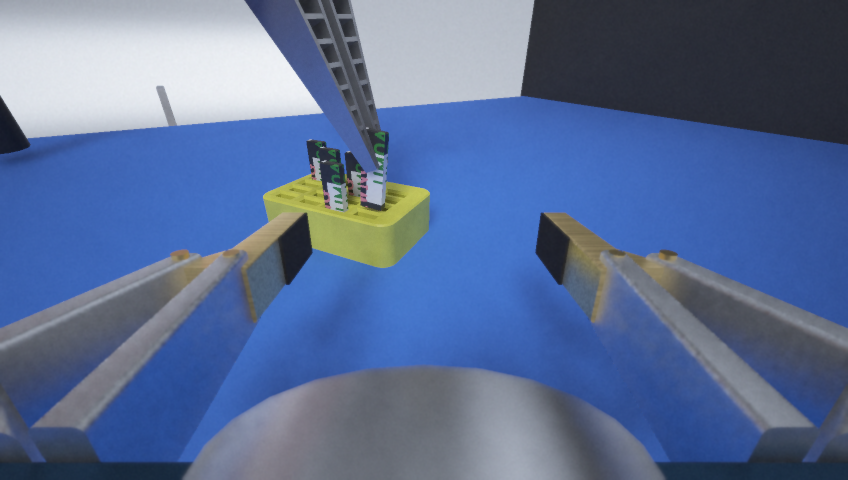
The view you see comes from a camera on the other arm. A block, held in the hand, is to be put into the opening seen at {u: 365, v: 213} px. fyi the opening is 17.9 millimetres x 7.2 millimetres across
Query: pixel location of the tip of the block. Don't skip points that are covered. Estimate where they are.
[372, 207]
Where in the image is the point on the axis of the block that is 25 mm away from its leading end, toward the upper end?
[373, 173]
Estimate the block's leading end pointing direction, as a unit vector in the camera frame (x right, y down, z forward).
[-0.11, 0.86, 0.50]
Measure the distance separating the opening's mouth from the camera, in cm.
24.2 cm
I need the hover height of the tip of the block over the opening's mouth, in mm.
2.8
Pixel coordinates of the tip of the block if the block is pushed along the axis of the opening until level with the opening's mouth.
[372, 211]
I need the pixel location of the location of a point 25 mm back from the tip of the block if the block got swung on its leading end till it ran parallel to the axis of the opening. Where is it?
[370, 173]
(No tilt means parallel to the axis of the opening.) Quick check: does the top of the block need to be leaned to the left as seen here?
Yes.
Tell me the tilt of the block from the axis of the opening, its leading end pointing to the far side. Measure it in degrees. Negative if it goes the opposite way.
2
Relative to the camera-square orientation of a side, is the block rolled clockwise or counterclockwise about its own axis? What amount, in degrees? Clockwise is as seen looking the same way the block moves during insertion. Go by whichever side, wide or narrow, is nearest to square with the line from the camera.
27° clockwise
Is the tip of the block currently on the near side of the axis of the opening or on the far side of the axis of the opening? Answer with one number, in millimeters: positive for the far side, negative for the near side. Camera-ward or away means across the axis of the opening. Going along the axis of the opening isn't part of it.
2.5
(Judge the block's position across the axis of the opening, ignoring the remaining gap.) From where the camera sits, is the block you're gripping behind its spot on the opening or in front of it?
Behind
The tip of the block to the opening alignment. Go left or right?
left
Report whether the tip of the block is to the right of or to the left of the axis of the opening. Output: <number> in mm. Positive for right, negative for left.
5.2
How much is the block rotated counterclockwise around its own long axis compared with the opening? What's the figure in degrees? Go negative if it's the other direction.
5
